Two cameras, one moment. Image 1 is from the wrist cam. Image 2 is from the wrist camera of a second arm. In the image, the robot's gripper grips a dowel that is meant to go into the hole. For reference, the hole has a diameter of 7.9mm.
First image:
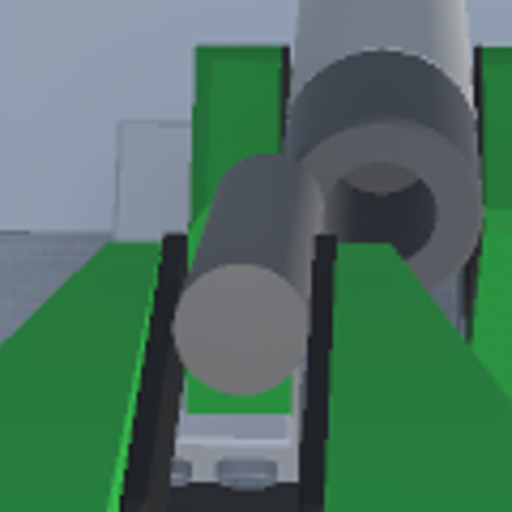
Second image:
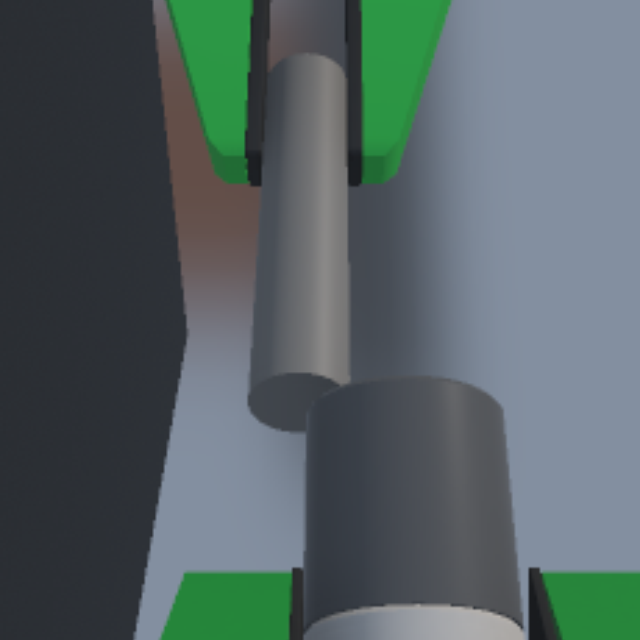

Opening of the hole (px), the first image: (380,214)
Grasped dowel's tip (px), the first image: (268,206)
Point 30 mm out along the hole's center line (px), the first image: (379,427)
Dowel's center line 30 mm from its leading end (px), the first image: (243,320)
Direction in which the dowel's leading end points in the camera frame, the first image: [0.00, -0.22, 0.98]
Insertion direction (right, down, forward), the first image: [0.00, -0.41, 0.91]
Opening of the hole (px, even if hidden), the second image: (404,411)
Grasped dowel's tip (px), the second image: (299,403)
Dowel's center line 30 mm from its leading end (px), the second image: (306,97)
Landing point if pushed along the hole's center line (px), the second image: (298,416)
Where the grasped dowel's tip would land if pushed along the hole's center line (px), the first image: (269,201)
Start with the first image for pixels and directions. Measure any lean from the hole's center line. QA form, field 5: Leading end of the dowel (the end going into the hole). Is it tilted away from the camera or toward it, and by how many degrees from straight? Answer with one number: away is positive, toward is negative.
12°
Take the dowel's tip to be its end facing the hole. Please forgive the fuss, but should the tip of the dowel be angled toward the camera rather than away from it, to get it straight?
Yes
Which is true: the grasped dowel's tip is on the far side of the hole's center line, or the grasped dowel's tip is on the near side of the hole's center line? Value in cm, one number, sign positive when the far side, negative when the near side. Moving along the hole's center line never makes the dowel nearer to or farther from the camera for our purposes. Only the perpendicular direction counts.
0.0
